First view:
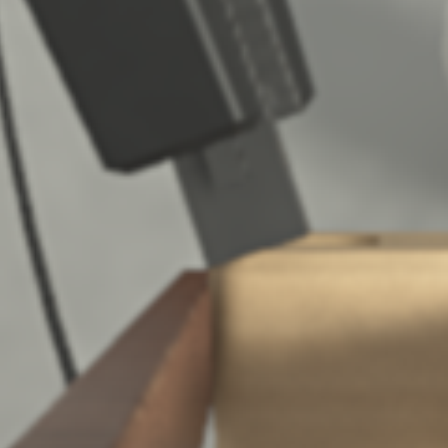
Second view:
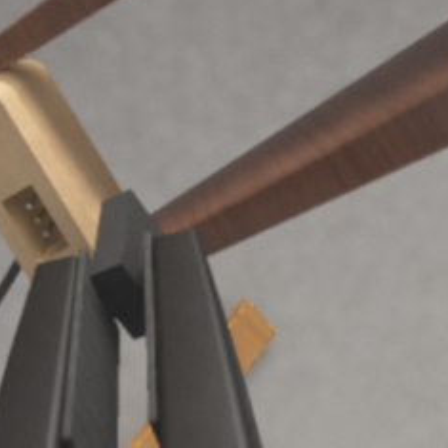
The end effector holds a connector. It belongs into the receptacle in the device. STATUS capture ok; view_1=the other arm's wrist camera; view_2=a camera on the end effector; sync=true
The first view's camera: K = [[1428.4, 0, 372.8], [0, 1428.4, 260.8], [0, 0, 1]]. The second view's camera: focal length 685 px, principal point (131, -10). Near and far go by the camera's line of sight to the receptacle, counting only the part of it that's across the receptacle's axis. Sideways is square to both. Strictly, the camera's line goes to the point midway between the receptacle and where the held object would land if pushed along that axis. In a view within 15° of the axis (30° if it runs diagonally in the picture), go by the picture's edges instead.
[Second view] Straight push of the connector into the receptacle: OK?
Not yet. Swing the connector's rear end 9° to the left and 18° toward the viewer, pivoting on its leading end. Twist it 2° anticlockwise, as seen from its rear end. Shift the connector 13.3 mm to the left and 8.2 mm away from the viewer. Then slide it straight in.

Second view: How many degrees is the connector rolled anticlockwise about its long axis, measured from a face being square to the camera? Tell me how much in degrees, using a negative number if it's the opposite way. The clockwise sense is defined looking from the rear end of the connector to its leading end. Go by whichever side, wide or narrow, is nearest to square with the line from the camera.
35

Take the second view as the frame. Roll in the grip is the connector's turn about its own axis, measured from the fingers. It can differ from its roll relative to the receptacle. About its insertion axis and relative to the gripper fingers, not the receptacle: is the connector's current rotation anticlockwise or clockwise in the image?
anticlockwise

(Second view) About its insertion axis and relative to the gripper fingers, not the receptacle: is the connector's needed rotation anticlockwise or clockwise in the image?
clockwise
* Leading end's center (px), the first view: (260, 252)
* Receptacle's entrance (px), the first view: (329, 240)
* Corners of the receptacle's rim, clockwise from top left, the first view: (280, 235), (379, 235), (379, 246), (276, 246)
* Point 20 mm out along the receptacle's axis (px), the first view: (327, 58)
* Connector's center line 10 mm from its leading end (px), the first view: (229, 156)
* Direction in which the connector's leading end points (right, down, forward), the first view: [0.31, 0.95, 0.06]
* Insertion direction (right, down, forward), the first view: [0.00, 0.97, 0.23]
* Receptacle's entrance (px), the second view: (35, 224)
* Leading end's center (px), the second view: (135, 219)
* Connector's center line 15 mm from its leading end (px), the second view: (127, 300)
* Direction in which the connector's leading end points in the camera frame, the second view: [0.07, -0.39, 0.92]
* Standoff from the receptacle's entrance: 2.0 mm
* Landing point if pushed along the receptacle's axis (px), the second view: (136, 214)
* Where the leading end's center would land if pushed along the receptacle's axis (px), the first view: (261, 271)

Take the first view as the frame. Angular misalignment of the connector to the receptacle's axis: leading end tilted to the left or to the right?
Right

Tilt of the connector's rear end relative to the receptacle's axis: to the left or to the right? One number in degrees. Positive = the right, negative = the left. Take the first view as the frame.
-17
